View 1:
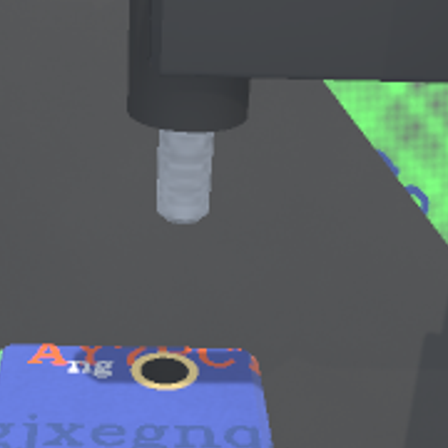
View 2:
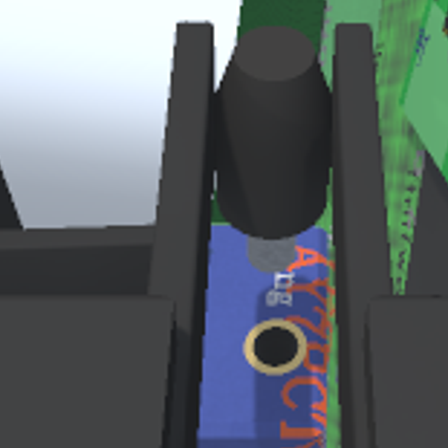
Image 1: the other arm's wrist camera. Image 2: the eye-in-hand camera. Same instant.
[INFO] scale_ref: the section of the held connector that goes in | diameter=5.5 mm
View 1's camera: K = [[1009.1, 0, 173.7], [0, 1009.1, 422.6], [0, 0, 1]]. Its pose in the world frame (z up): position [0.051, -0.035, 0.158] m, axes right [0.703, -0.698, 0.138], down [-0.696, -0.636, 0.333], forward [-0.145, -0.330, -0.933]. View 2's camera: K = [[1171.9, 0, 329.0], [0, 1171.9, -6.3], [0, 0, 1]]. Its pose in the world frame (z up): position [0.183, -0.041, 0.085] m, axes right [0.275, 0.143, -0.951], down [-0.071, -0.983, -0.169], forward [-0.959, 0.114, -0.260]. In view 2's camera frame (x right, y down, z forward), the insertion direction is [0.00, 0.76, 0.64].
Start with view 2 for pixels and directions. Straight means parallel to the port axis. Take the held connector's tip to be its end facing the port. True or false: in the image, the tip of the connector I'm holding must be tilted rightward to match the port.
True
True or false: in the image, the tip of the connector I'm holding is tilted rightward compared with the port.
False
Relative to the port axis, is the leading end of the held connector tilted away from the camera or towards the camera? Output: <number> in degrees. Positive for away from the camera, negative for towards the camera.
1
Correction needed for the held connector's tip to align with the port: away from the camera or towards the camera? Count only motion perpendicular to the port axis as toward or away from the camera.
Away
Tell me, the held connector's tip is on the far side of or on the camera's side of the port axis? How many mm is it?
Camera's side, 1.2 mm
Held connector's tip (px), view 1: (182, 216)
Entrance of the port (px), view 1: (164, 370)
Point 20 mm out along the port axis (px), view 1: (171, 212)
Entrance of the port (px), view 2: (275, 346)
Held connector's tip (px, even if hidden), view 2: (271, 257)
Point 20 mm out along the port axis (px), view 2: (271, 246)
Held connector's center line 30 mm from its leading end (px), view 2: (274, 67)
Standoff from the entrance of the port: 19.6 mm
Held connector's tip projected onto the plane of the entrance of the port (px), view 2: (276, 354)
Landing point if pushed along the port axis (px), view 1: (174, 370)
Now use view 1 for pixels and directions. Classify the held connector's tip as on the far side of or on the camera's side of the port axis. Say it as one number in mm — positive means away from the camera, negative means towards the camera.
0.2
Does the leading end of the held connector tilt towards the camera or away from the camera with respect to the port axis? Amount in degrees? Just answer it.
Towards, 2°
